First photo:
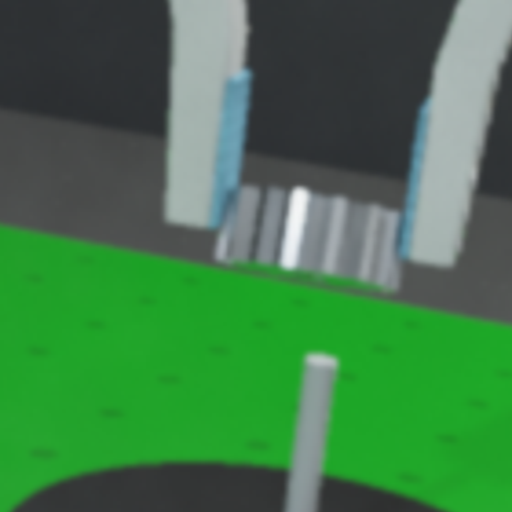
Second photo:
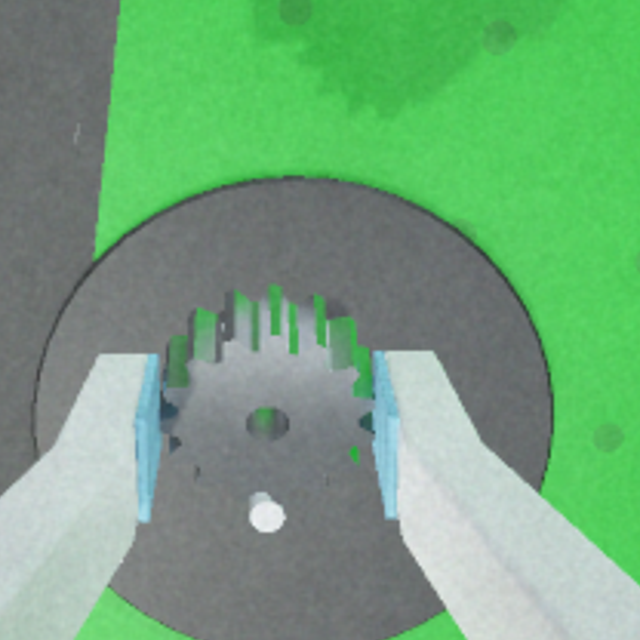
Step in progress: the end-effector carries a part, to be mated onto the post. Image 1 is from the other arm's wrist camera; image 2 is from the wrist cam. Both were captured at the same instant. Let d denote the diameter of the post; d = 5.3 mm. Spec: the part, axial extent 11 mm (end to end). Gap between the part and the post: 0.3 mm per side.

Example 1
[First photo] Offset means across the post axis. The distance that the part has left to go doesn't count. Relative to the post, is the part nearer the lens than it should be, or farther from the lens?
Nearer
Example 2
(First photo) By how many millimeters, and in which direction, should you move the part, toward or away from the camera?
33.0 mm away from the camera
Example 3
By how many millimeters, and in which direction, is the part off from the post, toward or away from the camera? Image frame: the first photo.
33.0 mm toward the camera
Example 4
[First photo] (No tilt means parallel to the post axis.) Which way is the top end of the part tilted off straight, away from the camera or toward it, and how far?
Away from the camera, 16 degrees
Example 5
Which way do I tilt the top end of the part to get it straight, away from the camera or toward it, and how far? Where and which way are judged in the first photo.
Toward the camera, 16 degrees
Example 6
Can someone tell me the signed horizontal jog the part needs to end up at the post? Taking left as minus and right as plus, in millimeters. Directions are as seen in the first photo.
+4.2 mm
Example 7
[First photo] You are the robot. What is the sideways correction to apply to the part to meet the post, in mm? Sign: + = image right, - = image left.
+4.2 mm
